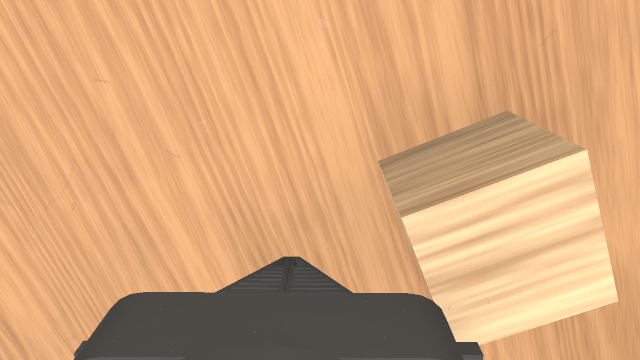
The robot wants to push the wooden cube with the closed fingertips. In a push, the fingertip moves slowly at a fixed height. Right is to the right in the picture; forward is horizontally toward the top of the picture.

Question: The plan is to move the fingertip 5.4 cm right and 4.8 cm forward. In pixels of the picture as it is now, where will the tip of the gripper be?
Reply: (445, 148)

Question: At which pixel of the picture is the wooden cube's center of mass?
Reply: (482, 222)

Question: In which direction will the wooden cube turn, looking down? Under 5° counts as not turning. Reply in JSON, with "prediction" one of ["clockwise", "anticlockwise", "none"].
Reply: {"prediction": "clockwise"}
